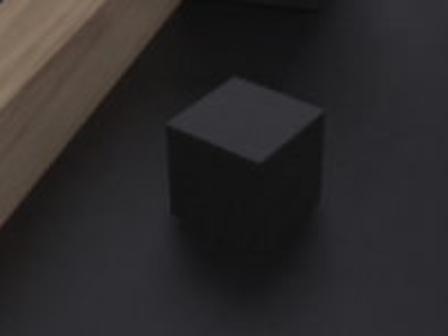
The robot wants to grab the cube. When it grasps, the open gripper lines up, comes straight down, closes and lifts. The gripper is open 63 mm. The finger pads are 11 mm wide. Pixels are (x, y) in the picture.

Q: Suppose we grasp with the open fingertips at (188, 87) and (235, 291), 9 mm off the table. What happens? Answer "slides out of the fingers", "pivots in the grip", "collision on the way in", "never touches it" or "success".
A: slides out of the fingers
